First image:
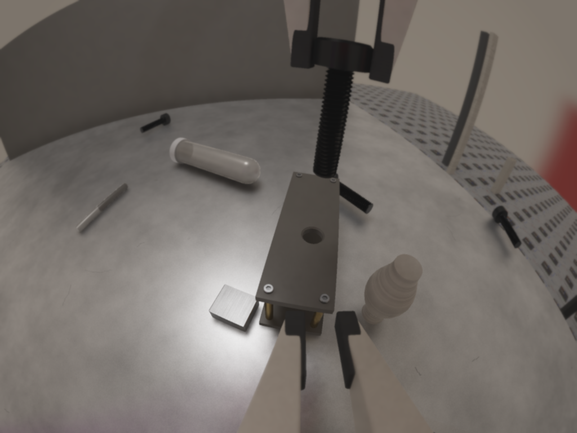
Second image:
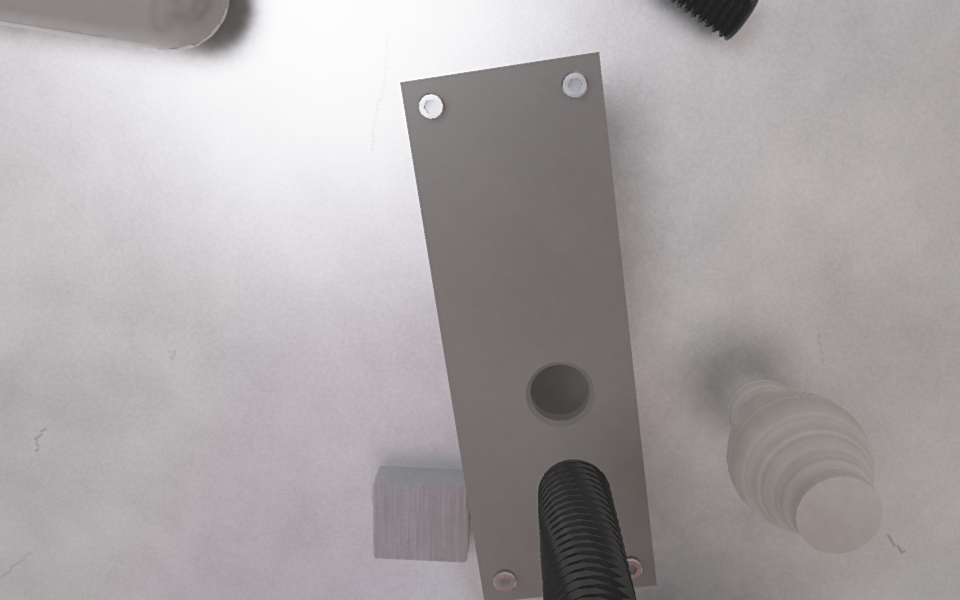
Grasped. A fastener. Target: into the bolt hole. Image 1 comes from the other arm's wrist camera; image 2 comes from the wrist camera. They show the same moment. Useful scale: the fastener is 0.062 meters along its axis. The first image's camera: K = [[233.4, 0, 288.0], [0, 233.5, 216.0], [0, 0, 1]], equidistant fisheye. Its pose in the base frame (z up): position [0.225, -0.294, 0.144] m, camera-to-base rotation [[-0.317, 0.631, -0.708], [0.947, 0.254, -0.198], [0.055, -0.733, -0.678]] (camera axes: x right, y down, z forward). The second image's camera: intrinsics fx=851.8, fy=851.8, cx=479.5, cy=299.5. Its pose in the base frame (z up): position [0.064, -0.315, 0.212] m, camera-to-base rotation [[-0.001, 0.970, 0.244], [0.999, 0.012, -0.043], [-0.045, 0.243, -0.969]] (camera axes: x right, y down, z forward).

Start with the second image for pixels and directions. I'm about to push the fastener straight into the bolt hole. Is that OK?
Yes. It's lined up and straight, so slide it straight in.
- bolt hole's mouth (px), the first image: (312, 235)
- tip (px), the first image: (324, 172)
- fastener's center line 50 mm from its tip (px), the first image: (340, 68)
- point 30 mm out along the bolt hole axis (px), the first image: (320, 196)
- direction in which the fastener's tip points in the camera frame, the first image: [-0.06, 0.73, 0.68]
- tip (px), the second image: (573, 491)
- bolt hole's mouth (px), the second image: (560, 394)
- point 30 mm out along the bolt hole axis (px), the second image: (567, 453)
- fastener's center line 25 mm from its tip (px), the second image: (586, 577)
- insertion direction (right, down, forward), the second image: [0.04, -0.24, 0.97]
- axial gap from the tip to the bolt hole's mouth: 45 mm
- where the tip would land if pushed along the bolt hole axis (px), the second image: (560, 394)
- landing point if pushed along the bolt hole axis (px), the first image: (313, 235)
